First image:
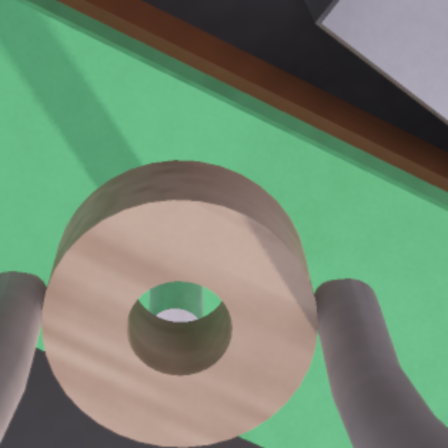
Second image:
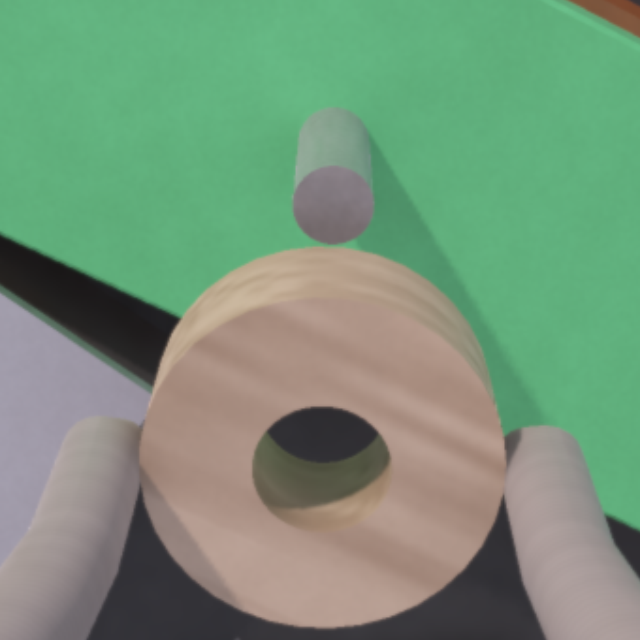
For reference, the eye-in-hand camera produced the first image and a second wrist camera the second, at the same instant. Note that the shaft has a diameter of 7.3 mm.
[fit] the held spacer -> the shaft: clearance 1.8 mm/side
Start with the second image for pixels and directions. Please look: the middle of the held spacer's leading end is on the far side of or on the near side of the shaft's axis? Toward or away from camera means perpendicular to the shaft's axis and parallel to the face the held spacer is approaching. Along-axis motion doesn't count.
Far side
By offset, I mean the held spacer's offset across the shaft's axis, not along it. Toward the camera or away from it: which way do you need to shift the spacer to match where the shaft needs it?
Toward
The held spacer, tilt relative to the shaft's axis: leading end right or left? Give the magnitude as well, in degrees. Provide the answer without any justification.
0°
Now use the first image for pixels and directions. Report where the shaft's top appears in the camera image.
[175, 334]
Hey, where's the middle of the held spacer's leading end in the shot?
[180, 278]
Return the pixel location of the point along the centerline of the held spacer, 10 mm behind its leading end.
[179, 318]
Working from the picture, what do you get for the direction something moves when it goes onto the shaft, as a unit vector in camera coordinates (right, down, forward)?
[0.02, -0.39, 0.92]
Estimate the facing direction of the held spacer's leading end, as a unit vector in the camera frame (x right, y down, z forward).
[0.02, -0.39, 0.92]
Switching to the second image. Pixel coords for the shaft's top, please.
[333, 205]
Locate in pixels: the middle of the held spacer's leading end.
[323, 405]
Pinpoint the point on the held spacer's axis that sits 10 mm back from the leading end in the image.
[322, 456]
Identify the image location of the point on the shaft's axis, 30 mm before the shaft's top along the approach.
[332, 325]
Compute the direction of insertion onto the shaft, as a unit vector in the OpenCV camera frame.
[0.02, -0.39, 0.92]
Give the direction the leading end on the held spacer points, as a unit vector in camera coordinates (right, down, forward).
[0.02, -0.39, 0.92]
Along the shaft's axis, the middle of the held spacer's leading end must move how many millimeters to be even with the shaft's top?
13.0 mm
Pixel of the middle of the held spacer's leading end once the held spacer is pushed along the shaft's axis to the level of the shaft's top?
[324, 348]
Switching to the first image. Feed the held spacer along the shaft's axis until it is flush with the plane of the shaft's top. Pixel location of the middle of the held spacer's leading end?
[181, 234]
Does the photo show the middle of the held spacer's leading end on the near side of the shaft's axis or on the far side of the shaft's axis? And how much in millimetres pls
Near side, 13.8 mm
